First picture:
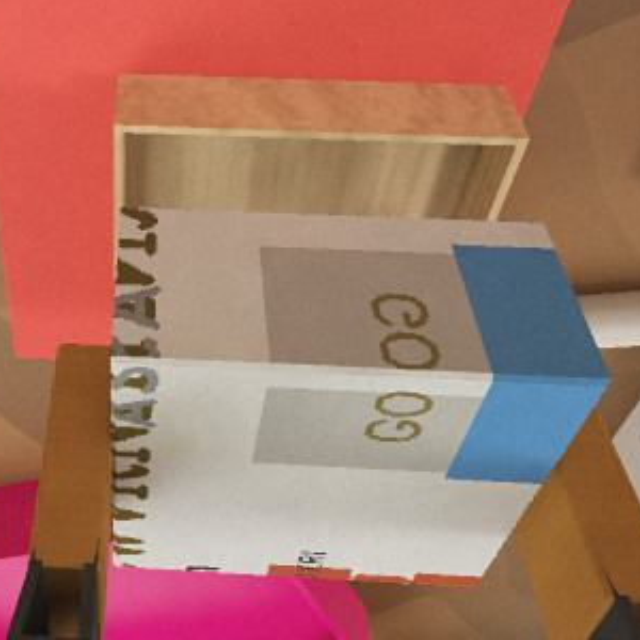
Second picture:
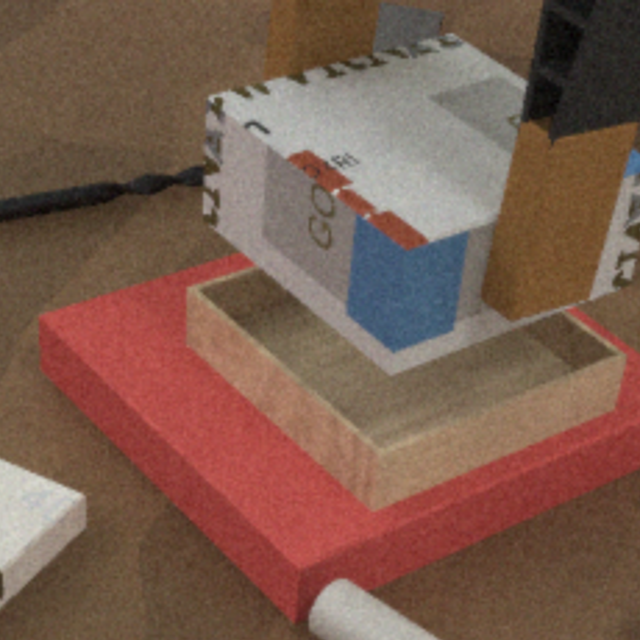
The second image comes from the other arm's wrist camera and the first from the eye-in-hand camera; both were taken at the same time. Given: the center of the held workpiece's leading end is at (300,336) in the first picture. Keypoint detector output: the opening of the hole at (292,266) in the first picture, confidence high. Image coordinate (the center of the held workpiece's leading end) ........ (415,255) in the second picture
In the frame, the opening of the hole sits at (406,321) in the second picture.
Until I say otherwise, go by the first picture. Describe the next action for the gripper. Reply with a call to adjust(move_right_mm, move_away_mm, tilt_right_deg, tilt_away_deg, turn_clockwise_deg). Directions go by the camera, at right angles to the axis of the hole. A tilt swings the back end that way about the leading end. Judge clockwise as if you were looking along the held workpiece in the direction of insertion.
adjust(0.1, 0.0, 0, 0, 0)

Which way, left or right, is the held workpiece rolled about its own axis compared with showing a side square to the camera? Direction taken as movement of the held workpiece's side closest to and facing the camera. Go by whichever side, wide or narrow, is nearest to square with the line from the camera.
right
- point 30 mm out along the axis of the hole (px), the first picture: (312,425)
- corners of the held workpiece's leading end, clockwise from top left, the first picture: (125,207), (535,222), (436,437), (124,421)
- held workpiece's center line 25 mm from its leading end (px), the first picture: (320,488)
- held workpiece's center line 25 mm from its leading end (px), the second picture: (431,131)
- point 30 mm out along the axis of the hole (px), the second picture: (425,179)
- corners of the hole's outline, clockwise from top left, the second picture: (197,289), (428,215), (617,354), (381,449)
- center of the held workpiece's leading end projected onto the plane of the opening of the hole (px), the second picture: (406,321)
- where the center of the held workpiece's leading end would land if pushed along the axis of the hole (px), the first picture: (291,266)
